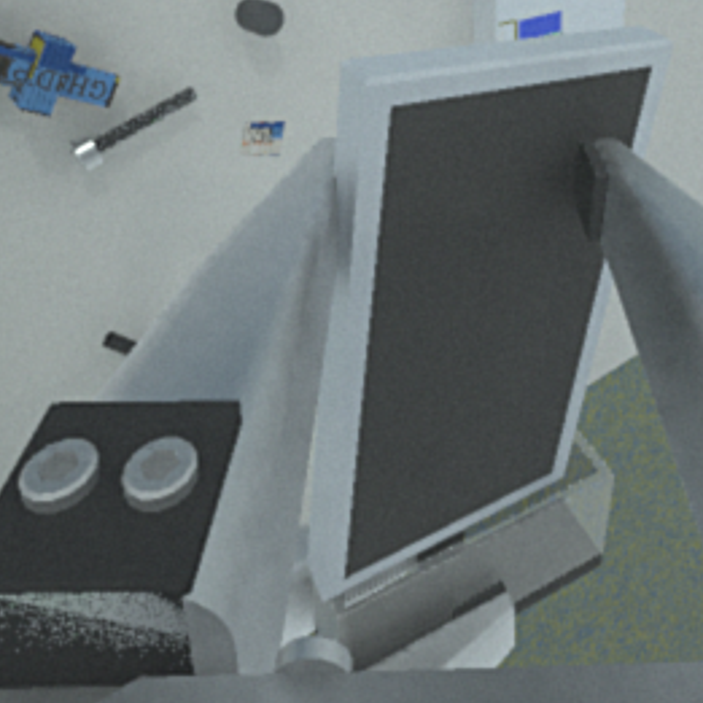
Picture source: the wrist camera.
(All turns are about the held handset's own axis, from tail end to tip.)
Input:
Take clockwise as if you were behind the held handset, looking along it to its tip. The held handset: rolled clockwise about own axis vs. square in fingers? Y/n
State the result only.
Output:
no
